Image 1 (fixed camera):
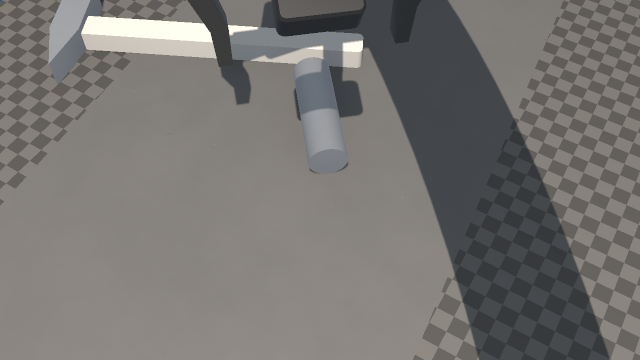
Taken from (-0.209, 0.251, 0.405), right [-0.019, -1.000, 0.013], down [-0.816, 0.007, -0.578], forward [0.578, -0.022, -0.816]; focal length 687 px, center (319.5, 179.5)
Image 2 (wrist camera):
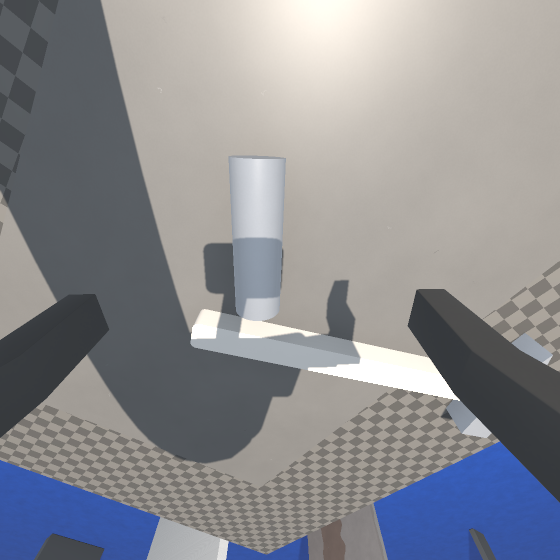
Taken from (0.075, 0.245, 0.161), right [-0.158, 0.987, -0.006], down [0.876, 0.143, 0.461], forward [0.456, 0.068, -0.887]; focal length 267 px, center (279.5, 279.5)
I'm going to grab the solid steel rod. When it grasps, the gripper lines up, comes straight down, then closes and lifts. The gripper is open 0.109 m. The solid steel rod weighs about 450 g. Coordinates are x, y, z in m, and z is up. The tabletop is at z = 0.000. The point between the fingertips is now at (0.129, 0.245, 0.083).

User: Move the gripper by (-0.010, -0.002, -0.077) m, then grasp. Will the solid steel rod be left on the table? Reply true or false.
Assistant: false
